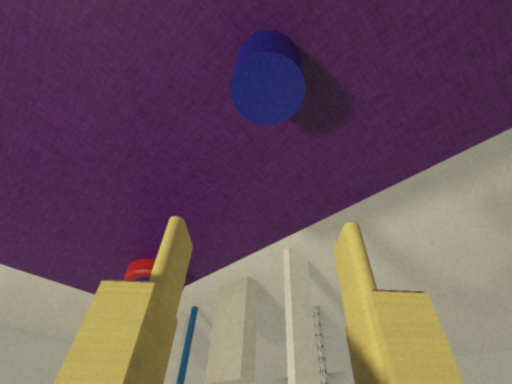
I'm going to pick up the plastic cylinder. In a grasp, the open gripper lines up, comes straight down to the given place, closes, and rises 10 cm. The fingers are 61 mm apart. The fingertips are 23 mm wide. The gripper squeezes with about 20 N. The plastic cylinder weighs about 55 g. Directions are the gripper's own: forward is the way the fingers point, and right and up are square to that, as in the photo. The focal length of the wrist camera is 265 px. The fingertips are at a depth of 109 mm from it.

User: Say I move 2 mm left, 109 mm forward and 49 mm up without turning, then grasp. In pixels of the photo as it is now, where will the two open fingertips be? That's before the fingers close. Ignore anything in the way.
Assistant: (211, 24) and (320, 24)

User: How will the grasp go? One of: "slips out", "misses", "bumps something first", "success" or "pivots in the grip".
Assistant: slips out
